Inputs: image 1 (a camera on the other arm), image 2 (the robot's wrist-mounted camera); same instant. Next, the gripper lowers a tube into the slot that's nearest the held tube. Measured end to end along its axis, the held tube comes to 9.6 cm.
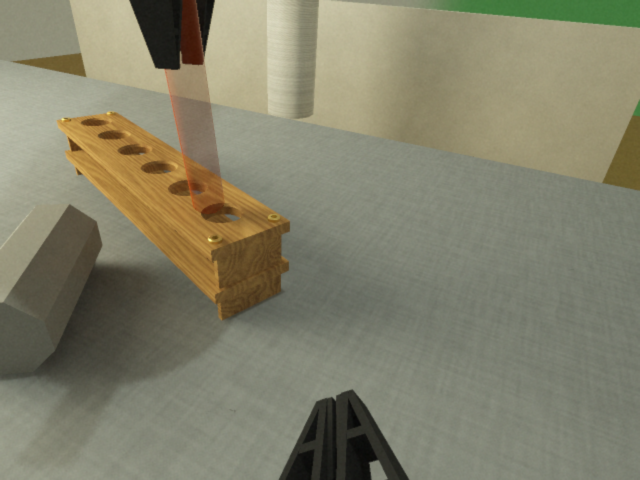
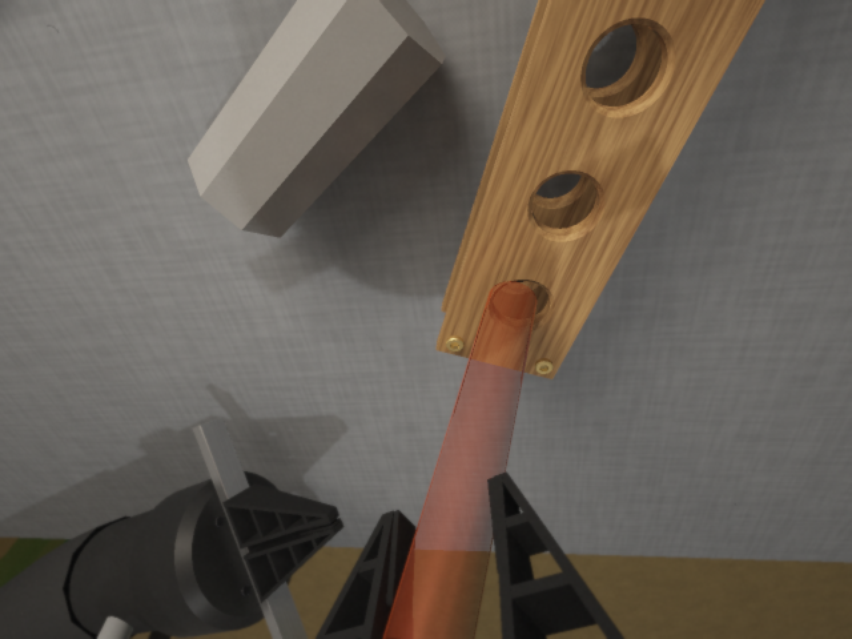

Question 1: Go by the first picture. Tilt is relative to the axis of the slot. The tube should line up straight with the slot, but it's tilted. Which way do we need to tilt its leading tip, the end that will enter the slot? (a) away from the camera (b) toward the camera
b
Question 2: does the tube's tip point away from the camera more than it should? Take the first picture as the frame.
yes
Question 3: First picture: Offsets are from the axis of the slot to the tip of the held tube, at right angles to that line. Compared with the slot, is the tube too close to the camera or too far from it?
Too far
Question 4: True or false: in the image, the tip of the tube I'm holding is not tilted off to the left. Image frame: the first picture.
True
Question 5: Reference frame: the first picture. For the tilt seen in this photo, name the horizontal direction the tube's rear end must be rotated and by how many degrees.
Right, 4°
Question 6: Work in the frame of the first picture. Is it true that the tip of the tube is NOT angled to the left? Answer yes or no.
yes
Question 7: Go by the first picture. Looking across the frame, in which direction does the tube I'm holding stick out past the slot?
To the left.
